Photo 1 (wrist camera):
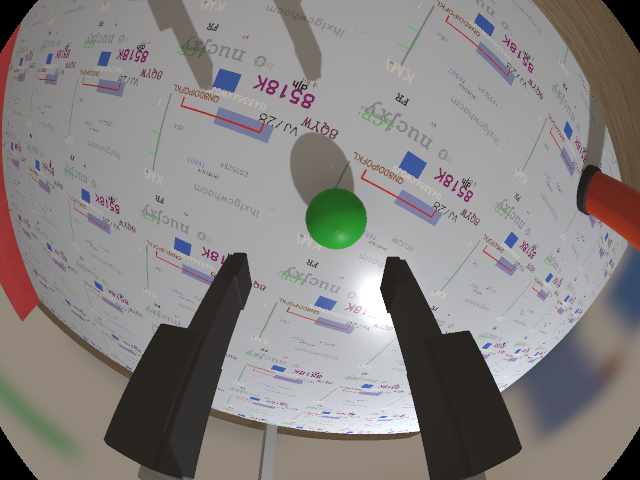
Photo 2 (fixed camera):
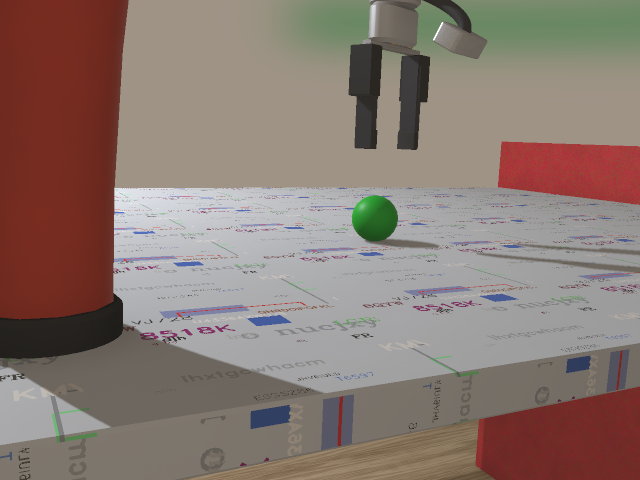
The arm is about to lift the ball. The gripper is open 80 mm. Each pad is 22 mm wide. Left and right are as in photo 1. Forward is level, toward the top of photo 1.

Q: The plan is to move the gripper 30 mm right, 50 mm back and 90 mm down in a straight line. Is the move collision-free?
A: Yes
